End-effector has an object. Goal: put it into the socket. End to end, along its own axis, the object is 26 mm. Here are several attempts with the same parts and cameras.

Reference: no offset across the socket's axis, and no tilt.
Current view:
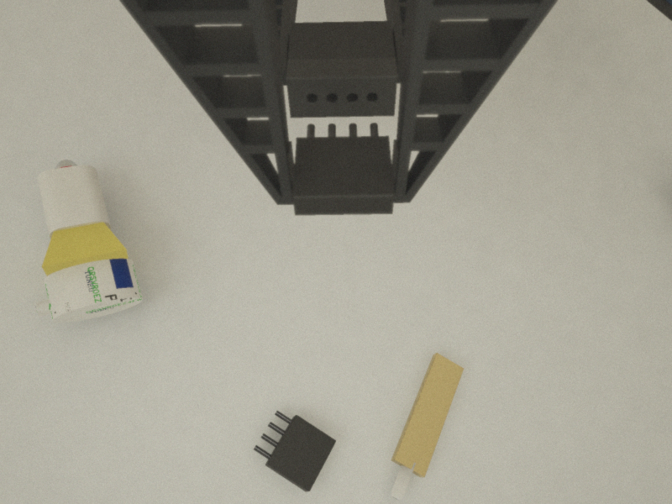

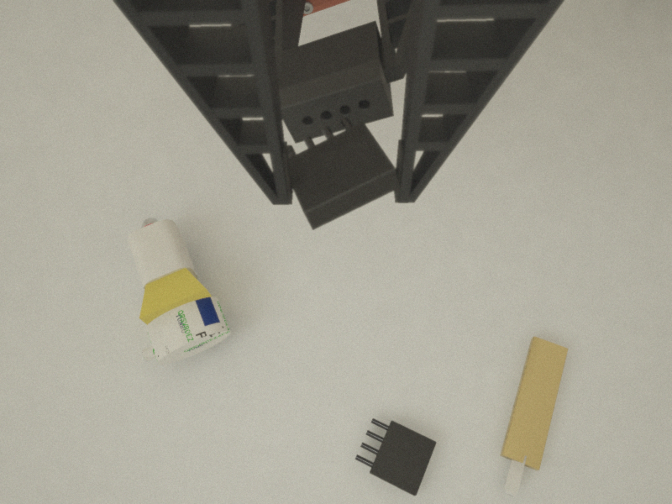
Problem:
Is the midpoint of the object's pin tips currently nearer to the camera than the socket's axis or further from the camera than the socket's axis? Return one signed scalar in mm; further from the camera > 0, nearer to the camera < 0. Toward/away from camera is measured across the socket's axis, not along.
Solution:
-1
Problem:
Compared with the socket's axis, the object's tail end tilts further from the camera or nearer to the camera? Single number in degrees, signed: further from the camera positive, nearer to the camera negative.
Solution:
-7.5
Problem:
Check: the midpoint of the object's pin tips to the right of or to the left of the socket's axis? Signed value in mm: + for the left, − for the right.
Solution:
5
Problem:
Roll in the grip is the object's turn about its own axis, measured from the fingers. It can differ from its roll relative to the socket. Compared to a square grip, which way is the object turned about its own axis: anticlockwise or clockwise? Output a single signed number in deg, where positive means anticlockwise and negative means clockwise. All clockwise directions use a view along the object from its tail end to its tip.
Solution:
17.0
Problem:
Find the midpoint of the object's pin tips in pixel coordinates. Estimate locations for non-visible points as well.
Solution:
[316, 134]
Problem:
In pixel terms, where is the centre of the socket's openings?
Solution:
[335, 113]
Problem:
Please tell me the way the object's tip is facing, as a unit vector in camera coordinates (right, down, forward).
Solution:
[-0.32, -0.68, 0.66]

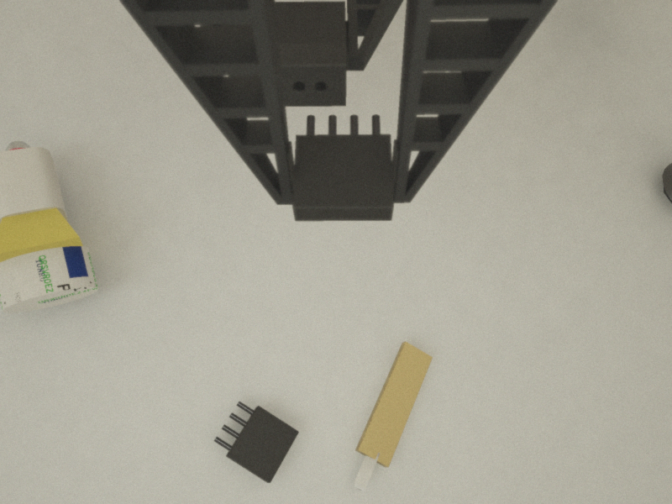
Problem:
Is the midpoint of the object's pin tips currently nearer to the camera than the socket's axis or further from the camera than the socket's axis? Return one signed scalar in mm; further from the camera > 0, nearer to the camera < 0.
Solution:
2
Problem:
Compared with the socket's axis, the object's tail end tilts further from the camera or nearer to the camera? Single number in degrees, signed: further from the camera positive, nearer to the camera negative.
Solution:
9.2
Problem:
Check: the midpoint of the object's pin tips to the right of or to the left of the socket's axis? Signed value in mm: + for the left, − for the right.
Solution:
-13
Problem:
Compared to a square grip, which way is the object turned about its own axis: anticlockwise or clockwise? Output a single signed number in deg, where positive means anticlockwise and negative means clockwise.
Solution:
0.1
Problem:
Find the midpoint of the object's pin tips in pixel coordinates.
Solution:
[343, 117]
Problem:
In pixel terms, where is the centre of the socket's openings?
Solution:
[288, 87]
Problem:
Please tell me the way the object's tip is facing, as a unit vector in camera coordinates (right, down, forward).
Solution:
[0.01, -0.91, 0.42]

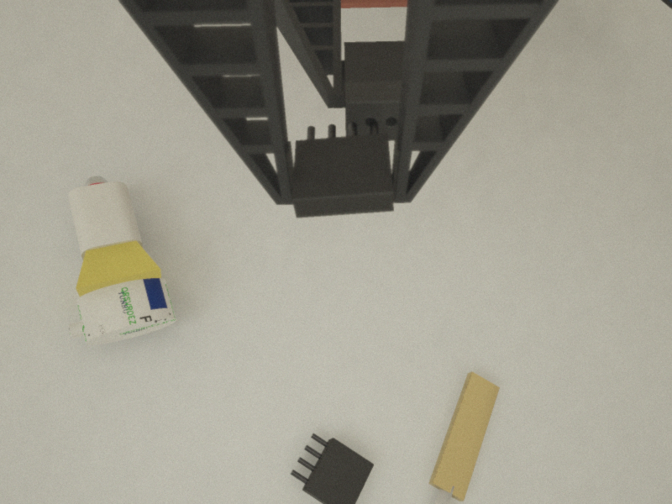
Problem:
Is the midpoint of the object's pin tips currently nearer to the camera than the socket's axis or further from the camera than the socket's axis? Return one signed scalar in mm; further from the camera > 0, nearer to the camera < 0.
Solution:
-2
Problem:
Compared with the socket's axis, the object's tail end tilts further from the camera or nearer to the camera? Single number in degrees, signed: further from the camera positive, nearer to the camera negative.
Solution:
0.0
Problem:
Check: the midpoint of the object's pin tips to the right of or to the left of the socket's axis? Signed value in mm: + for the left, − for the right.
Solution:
14
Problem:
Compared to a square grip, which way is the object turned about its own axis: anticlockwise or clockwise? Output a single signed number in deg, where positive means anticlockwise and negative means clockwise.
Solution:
4.8
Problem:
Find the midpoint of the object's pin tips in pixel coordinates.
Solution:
[342, 126]
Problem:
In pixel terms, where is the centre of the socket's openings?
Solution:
[401, 122]
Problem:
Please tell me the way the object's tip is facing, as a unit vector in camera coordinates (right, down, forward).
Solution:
[0.00, -0.79, 0.61]

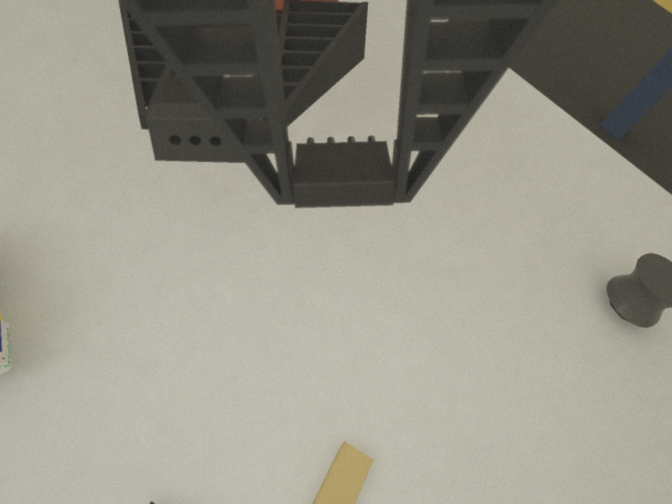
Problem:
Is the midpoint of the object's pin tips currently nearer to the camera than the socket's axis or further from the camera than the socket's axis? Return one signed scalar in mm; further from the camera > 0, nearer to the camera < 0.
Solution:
-8
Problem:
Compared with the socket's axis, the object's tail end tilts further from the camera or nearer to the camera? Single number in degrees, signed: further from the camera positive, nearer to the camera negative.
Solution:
-2.5
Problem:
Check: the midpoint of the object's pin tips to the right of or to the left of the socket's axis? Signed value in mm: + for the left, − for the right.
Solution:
-33
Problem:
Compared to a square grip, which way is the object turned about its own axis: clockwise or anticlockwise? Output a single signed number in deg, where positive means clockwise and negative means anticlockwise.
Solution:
-0.1
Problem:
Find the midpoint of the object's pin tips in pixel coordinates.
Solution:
[340, 139]
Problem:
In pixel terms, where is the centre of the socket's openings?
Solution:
[205, 141]
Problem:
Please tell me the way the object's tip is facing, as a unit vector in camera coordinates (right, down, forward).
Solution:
[-0.02, -0.62, 0.79]

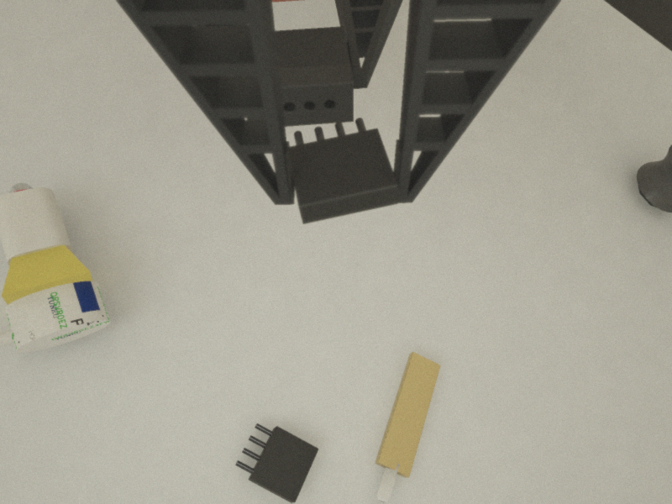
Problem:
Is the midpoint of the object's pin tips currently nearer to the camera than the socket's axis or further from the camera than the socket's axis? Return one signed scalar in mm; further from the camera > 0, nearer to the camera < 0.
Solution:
0
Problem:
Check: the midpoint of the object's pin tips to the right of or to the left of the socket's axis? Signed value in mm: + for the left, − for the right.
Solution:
-7
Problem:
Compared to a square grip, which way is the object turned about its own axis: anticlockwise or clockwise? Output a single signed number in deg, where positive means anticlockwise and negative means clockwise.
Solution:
5.4
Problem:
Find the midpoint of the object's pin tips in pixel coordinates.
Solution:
[328, 127]
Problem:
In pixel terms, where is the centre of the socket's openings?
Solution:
[299, 107]
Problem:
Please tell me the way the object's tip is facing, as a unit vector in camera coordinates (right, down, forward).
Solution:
[-0.18, -0.78, 0.60]

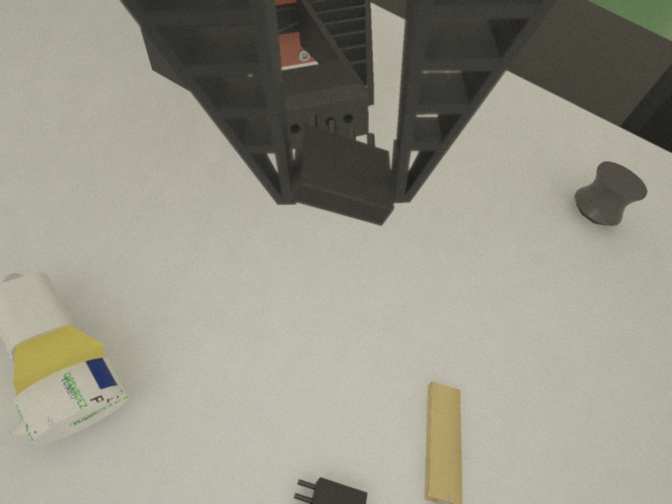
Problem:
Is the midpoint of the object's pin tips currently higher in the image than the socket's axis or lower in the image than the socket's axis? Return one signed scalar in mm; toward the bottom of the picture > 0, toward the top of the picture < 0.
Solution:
-8
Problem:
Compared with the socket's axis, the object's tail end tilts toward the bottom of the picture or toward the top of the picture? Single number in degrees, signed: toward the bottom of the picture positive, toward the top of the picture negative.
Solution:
11.9
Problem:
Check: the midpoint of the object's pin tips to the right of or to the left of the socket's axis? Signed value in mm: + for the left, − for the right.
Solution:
0
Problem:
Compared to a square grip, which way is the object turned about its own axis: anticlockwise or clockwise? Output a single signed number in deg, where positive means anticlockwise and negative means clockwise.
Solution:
-23.9
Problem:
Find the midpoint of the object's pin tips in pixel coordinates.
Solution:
[342, 126]
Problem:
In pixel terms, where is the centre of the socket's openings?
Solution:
[321, 124]
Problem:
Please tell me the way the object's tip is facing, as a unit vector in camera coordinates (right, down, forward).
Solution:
[0.00, -0.79, 0.61]

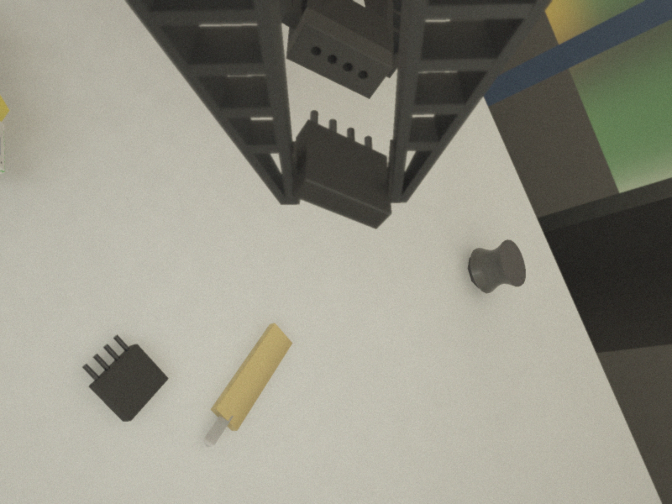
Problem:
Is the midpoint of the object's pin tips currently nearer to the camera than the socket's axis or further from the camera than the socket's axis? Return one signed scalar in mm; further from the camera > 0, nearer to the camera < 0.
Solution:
-2
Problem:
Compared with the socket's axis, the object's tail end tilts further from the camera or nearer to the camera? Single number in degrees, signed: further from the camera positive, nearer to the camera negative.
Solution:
0.0
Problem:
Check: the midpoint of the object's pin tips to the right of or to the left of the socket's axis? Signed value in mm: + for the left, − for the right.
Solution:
0
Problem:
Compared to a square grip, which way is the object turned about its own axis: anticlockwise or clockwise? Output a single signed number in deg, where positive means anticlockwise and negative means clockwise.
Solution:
-31.8
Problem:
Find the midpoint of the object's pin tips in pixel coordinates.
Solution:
[341, 126]
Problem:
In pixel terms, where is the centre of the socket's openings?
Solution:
[339, 63]
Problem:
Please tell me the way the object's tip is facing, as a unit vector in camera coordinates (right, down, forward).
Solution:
[0.00, -0.79, 0.61]
